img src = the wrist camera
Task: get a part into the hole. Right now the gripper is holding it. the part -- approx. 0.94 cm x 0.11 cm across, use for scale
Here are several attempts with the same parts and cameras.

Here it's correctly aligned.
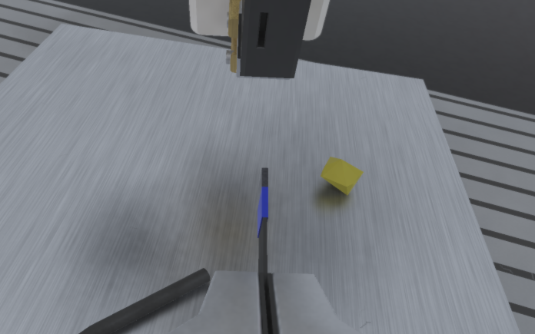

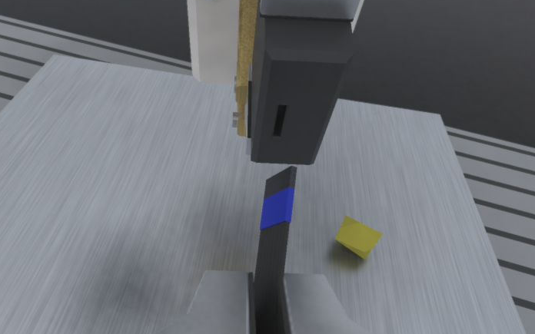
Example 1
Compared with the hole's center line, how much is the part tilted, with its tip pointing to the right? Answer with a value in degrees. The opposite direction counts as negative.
8
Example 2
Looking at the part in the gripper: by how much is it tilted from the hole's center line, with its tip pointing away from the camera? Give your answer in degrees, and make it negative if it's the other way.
-9
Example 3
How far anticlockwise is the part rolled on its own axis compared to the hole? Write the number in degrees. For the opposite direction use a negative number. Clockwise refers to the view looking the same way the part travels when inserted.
-23
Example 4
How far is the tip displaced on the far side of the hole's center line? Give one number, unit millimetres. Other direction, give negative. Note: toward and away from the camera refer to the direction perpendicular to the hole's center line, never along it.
0
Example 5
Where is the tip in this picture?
(280, 173)
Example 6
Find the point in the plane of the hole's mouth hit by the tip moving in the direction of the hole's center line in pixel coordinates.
(279, 122)
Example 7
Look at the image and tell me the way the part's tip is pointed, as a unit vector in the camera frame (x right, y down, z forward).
[0.14, -0.95, 0.27]

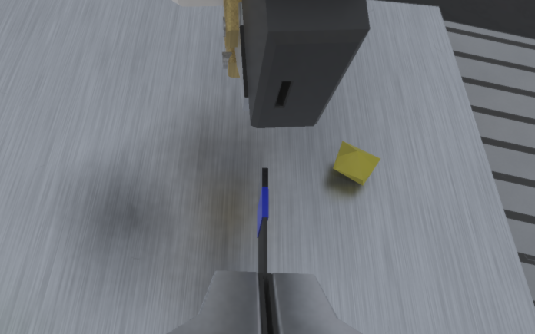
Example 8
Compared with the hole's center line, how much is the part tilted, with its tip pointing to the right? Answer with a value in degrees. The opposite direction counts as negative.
3
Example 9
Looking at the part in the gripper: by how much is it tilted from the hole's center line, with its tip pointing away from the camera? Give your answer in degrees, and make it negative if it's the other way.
15
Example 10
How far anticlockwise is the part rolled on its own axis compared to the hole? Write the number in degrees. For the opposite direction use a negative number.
-1
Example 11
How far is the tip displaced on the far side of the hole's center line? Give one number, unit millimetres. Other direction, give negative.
8
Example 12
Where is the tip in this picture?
(262, 180)
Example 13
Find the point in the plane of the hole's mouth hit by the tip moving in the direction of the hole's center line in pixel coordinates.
(257, 117)
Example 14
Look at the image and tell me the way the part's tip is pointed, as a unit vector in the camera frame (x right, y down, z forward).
[0.03, -0.90, 0.44]

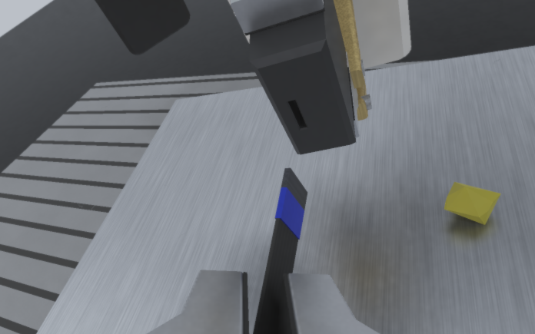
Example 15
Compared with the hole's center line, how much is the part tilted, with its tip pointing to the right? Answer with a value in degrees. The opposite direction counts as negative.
11
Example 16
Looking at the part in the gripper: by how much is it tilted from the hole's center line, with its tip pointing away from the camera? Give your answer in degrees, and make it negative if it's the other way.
-2
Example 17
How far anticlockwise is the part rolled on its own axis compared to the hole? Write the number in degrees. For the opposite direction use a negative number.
5
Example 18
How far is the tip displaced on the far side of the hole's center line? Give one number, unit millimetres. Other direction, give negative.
-4
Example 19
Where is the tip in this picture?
(296, 180)
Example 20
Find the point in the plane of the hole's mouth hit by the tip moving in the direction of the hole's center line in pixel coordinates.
(293, 103)
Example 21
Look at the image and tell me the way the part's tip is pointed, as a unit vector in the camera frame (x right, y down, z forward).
[0.22, -0.90, 0.38]

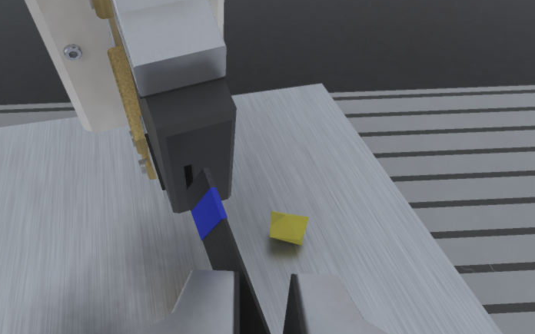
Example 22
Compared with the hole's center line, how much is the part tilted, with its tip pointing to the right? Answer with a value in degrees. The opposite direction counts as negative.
0
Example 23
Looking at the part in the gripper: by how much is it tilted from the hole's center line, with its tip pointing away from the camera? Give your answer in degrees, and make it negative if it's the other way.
-5
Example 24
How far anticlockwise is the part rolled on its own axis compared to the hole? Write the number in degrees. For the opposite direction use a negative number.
-23
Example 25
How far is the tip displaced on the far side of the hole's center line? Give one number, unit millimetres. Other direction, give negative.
-8
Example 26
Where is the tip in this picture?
(195, 181)
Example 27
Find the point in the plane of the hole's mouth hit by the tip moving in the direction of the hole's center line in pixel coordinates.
(187, 157)
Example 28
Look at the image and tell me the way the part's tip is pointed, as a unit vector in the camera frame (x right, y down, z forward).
[-0.35, -0.89, 0.31]

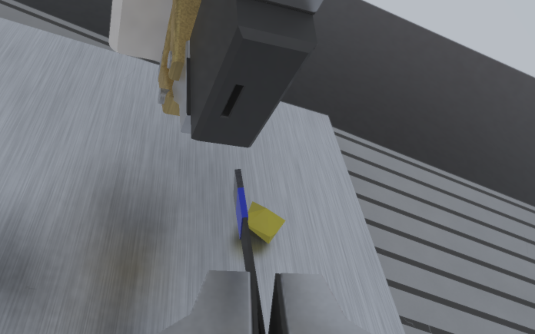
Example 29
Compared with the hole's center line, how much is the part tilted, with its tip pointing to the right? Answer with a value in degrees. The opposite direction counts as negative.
-5
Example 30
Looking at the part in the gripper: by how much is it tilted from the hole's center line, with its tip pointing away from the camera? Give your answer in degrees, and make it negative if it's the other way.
3
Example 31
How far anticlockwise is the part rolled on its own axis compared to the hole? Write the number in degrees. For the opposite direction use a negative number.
16
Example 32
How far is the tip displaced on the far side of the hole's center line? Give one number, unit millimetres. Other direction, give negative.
5
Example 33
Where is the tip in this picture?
(236, 182)
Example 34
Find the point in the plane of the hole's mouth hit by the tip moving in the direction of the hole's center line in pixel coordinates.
(232, 116)
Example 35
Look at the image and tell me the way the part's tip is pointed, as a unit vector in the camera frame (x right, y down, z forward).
[-0.13, -0.88, 0.46]
